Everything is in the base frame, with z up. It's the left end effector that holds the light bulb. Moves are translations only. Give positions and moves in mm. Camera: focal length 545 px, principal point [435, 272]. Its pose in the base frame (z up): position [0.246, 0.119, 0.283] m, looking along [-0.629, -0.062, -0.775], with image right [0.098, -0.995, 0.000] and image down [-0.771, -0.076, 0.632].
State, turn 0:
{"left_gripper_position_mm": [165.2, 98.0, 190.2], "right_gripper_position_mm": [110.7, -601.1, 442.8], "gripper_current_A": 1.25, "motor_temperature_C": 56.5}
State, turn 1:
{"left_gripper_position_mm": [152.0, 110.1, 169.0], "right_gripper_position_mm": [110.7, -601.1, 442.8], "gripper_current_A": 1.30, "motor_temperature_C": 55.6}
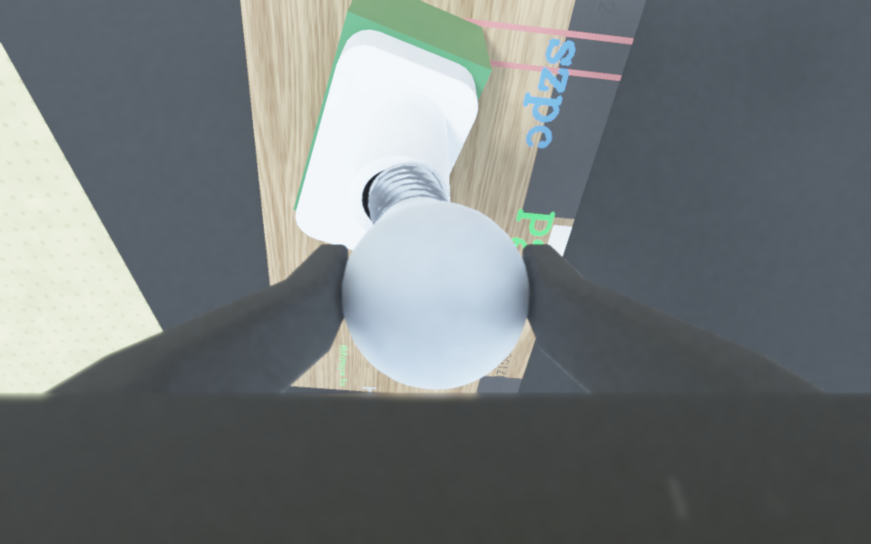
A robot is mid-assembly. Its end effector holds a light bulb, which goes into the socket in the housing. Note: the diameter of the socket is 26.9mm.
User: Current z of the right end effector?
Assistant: 442.8
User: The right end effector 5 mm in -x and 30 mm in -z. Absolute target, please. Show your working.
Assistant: Now at [110.7, -601.1, 442.8]
Move by [-5.0, 0.0, -30.0]
x: 110.7 - 5.0 = 105.7
y: -601.1 + 0.0 = -601.1
z: 442.8 - 30.0 = 412.8
=> [105.7, -601.1, 412.8]
